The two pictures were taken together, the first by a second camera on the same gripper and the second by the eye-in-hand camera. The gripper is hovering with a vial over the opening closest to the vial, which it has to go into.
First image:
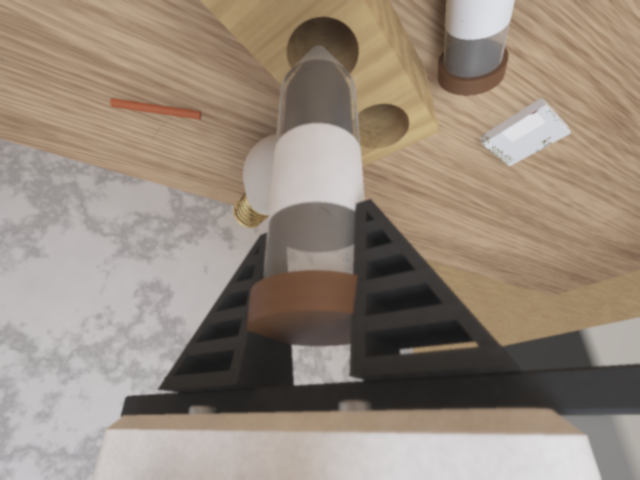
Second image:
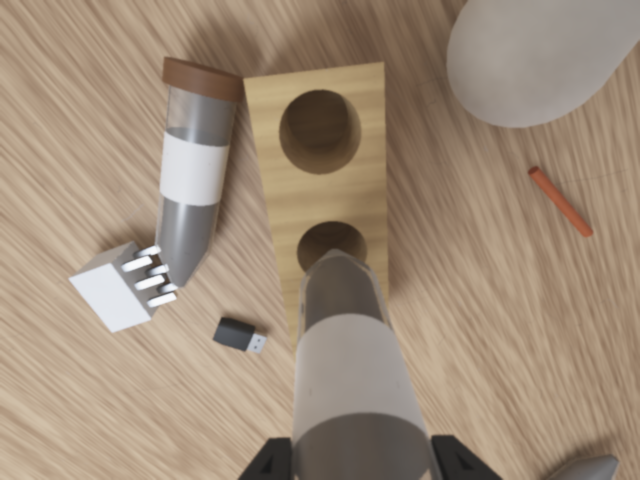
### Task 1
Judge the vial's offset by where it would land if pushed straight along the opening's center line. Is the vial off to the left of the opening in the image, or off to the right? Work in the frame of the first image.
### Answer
It's off to the left.
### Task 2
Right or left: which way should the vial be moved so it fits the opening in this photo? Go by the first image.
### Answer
right
